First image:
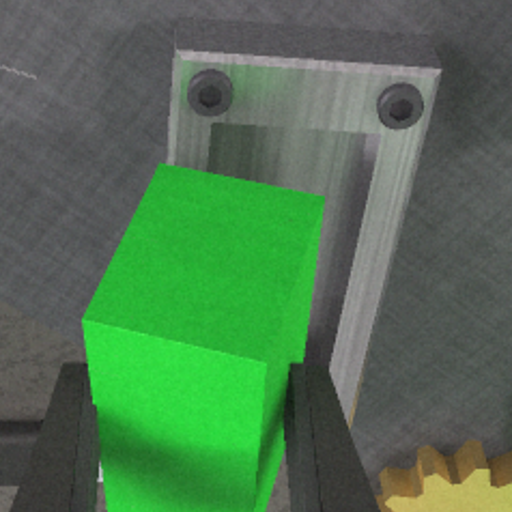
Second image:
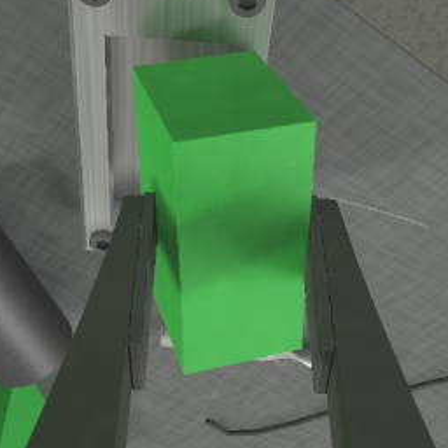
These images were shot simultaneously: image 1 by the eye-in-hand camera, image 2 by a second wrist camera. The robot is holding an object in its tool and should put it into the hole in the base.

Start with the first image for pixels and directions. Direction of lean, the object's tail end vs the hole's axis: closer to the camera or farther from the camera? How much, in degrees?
Farther, 9 degrees
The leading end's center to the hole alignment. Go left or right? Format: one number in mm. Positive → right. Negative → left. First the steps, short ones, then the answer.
Leading end at [235, 300], hole at [273, 271]
Gap along the axis ≈ 8.9 mm
Pushed straight in, it lands at [233, 269]
Its miss has a component of 39.5 px left
Scale that way ≈ 5.84 px/mm
Offset = 39.5 / 5.84 = 6.8 mm
Final answer: +6.8
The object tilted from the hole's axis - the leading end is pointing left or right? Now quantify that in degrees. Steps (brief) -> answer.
Leading end at [235, 300]
30 mm back along its center line: [180, 442]
If it were straight, that would be at [243, 424]
The difference has a component of 66.1 px left
At about 6.81 px/mm, that's 66.1 / 6.81 = 9.7 mm
Its tail end leans asin(9.7 / 30) = 19° that way, so its leading end points right
Final answer: Right, 19 degrees
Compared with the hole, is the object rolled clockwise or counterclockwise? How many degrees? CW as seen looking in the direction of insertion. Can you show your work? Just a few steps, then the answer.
Across its leading end, its midline runs from [164, 284] to [309, 316]
Matched to the hole, that would run from [164, 281] to [308, 319]
So it's rolled about 3° counterclockwise
Final answer: Counterclockwise, 3 degrees
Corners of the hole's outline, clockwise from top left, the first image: [211, 122], [382, 133], [323, 392], [184, 384]
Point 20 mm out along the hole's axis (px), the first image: [281, 344]
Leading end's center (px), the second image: [197, 172]
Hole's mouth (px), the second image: [167, 144]
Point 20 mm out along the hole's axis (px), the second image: [162, 206]
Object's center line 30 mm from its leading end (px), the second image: [241, 250]
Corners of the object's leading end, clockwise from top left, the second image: [131, 66], [254, 50], [250, 259], [147, 279]
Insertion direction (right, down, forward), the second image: [0.02, -0.72, 0.70]
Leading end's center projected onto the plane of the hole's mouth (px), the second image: [198, 145]
